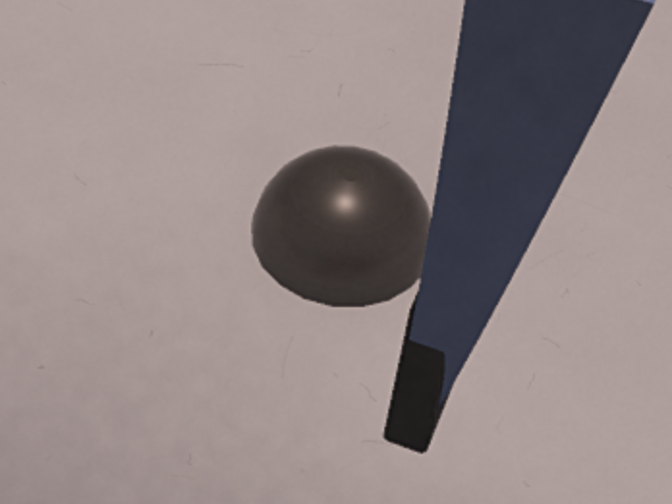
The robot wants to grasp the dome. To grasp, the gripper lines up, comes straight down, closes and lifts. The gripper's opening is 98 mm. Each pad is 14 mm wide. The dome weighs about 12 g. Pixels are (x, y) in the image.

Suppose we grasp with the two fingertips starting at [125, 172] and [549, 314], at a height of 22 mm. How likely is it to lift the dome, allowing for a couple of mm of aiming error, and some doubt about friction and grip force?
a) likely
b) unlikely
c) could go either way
b
